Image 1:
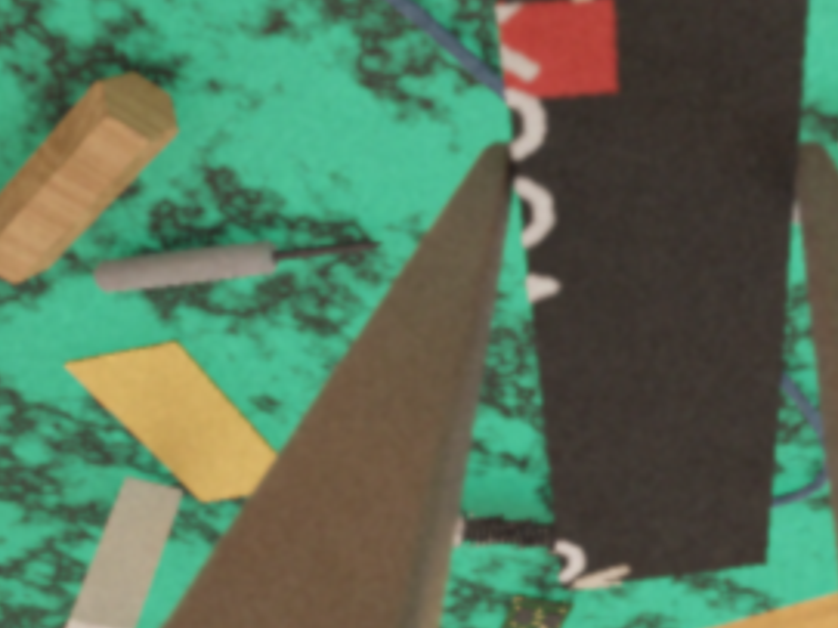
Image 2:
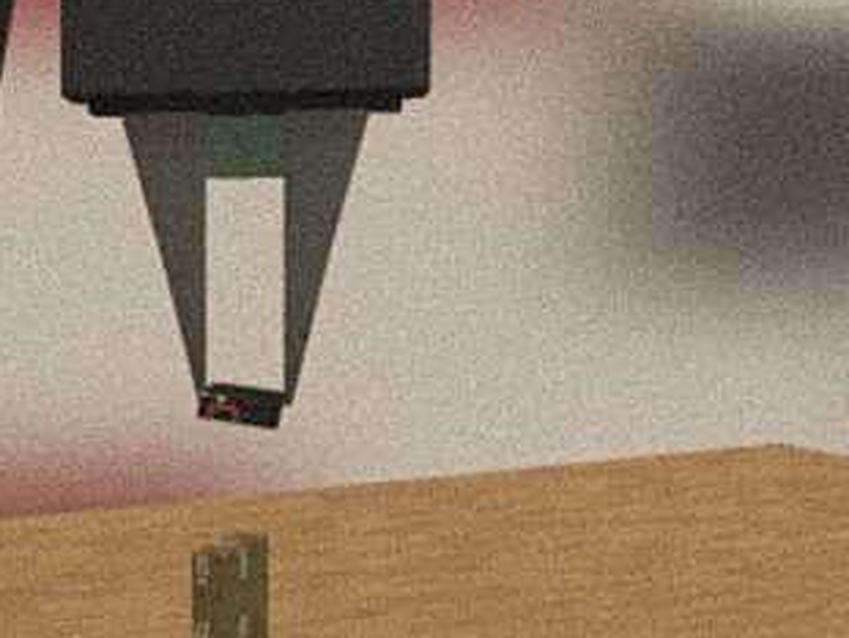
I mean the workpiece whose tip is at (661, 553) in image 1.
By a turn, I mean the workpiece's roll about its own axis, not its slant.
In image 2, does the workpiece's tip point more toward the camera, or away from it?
toward
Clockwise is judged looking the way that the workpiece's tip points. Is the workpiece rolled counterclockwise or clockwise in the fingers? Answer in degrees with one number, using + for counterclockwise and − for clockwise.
8
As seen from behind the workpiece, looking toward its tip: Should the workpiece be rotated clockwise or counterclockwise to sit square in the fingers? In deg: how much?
8° clockwise
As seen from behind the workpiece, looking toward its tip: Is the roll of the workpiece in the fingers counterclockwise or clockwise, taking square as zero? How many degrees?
8° counterclockwise
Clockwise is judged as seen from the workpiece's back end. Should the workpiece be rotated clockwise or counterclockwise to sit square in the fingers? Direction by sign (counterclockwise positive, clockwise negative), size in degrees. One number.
-8
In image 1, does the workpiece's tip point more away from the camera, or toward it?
away
